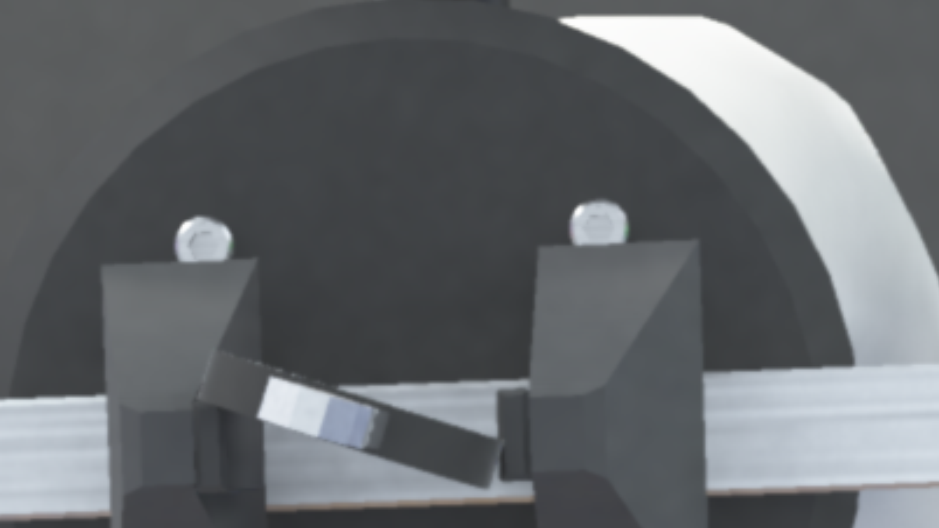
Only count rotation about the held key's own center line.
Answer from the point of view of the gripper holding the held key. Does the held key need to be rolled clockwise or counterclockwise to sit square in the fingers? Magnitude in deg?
clockwise, 20 degrees
